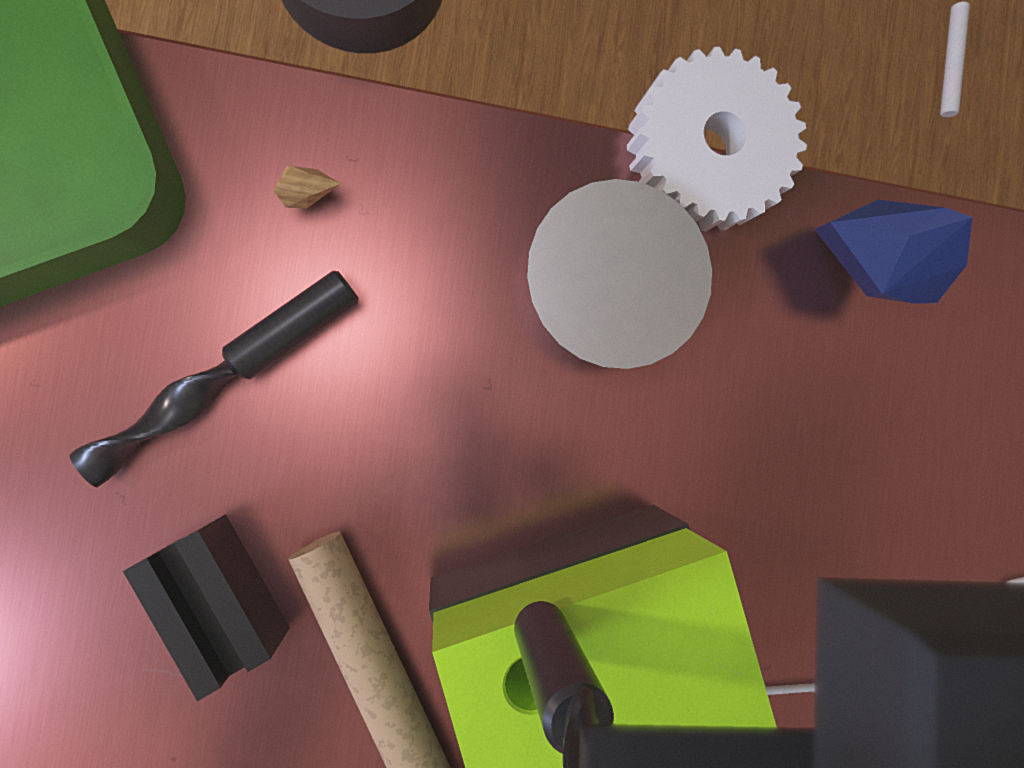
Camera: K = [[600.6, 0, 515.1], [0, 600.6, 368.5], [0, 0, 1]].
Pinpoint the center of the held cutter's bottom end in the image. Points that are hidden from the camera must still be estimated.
(539, 625)
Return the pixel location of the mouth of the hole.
(532, 684)
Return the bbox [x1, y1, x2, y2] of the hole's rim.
[505, 656, 559, 711]
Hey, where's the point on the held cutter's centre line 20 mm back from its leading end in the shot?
(555, 664)
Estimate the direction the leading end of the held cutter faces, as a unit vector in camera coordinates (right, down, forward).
[-0.12, 0.03, 0.99]
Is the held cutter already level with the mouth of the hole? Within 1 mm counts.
yes
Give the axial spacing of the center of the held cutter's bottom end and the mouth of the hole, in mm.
0.2
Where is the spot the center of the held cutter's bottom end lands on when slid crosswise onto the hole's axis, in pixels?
(532, 684)
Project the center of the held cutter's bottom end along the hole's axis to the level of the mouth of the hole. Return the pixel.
(539, 625)
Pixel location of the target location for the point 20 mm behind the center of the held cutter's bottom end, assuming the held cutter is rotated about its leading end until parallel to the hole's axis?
(555, 664)
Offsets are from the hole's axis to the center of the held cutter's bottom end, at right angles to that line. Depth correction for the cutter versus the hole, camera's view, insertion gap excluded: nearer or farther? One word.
farther
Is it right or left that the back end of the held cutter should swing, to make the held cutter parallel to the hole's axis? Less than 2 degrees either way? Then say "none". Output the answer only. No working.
none
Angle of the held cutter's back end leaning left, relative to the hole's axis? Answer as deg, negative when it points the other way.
0
